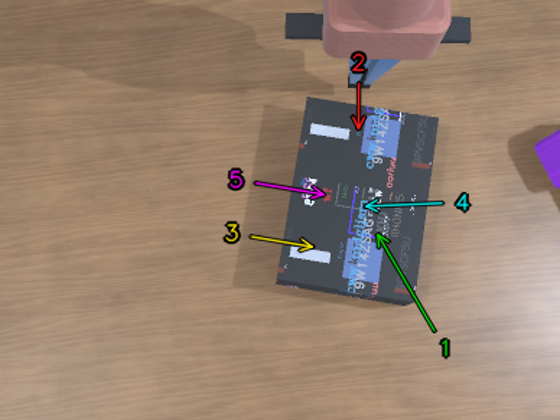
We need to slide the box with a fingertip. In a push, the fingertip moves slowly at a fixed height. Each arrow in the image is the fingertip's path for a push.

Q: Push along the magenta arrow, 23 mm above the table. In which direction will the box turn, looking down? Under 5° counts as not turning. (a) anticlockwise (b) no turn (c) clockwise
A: b
